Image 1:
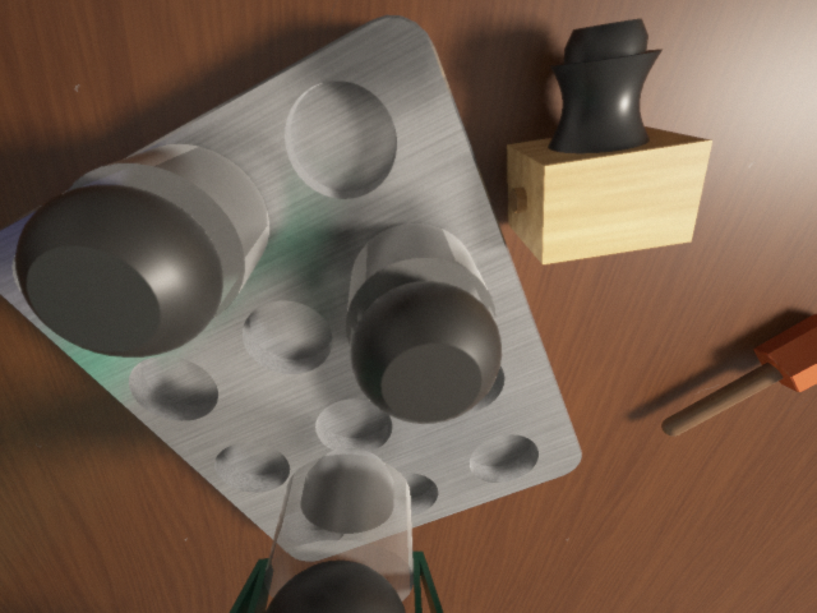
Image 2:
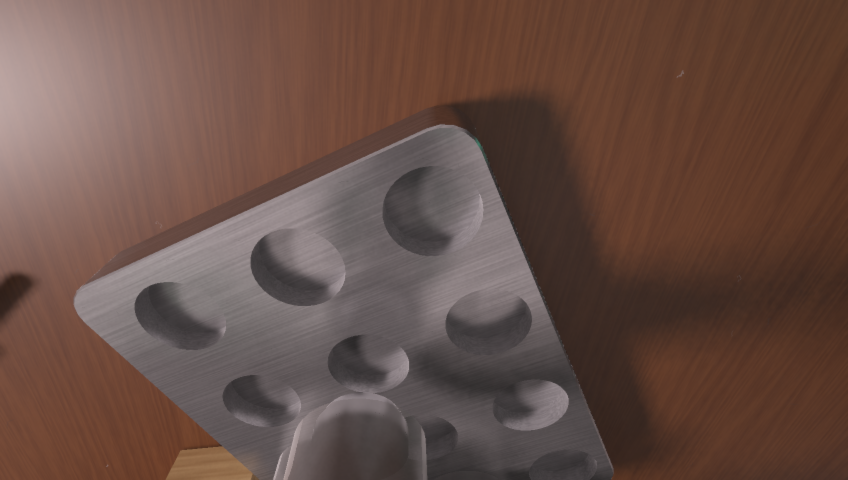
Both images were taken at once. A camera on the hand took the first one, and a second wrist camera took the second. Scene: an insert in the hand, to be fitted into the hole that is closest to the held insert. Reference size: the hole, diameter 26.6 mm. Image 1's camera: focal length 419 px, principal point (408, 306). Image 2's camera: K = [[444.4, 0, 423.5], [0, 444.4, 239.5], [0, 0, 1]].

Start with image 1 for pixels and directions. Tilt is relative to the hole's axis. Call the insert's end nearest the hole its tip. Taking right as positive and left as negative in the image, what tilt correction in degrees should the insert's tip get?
-1.7°

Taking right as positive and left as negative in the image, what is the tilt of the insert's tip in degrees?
1.7°

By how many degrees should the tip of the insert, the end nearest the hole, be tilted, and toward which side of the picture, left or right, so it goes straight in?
1.7° to the left

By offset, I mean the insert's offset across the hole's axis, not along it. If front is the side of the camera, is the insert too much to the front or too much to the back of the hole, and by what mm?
Too much to the front, 1.0 mm.

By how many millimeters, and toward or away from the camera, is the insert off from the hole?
1.0 mm toward the camera.
